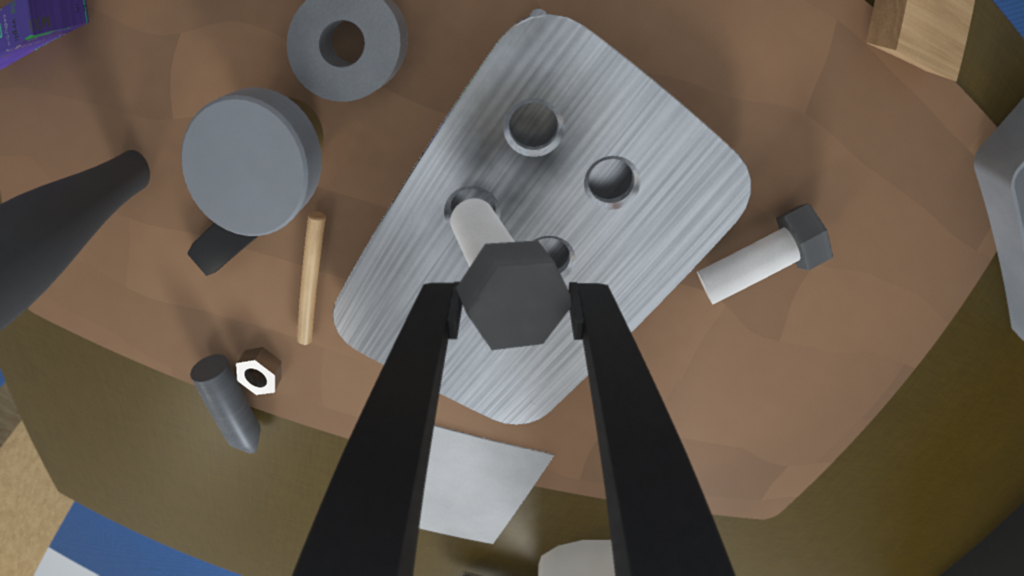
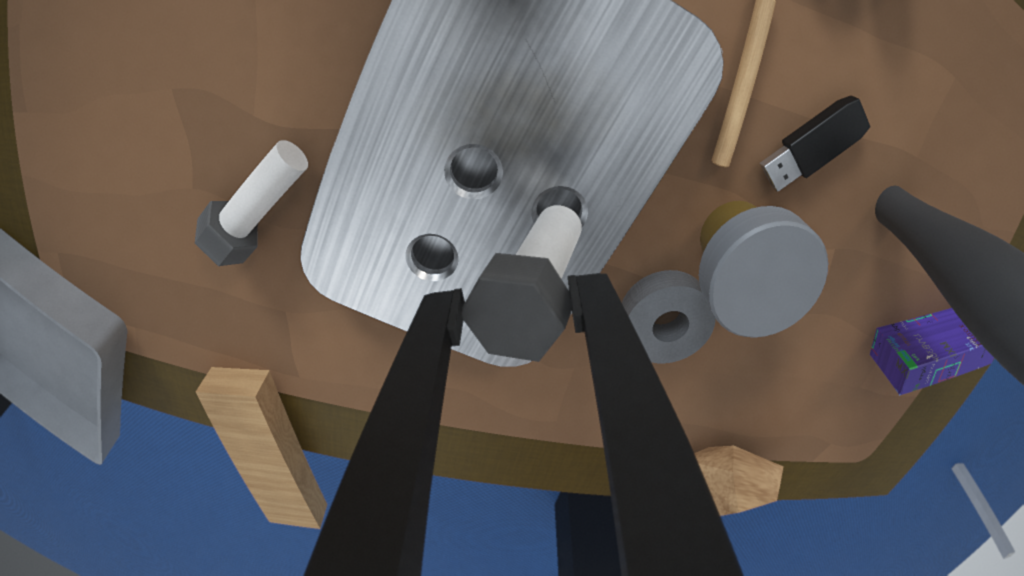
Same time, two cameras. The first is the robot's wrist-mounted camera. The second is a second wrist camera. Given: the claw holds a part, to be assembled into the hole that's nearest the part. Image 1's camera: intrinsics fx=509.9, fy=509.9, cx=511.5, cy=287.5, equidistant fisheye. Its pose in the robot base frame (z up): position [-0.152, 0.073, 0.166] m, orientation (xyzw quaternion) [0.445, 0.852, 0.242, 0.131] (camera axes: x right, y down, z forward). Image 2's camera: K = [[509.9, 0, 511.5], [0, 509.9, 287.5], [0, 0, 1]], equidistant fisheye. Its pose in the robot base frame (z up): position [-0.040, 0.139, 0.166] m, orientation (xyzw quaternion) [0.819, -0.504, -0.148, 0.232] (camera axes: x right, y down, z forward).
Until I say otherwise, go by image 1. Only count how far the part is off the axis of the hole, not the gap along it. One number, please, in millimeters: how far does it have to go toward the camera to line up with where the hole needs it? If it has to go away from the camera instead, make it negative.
-1 mm

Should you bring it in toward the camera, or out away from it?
Out away from it

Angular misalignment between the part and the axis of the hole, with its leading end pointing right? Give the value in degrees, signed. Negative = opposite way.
-17

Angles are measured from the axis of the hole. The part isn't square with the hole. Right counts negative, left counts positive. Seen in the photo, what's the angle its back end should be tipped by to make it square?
17°
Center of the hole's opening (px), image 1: [472, 212]
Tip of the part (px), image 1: [472, 219]
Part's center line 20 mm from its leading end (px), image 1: [488, 248]
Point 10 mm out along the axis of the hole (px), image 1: [469, 225]
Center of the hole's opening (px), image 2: [559, 212]
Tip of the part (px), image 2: [559, 225]
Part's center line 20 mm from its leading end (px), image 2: [543, 257]
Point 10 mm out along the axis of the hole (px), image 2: [562, 225]
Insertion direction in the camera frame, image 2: [0.01, -0.53, 0.85]
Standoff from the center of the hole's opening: 8 mm
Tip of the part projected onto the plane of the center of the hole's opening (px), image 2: [557, 215]
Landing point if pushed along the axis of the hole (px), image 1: [474, 209]

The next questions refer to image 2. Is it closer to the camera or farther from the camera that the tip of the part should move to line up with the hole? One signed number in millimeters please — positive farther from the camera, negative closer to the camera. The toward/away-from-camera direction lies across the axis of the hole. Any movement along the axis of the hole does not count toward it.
-1

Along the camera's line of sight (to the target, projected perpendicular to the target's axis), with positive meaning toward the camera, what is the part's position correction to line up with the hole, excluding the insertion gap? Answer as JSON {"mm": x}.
{"mm": 1}
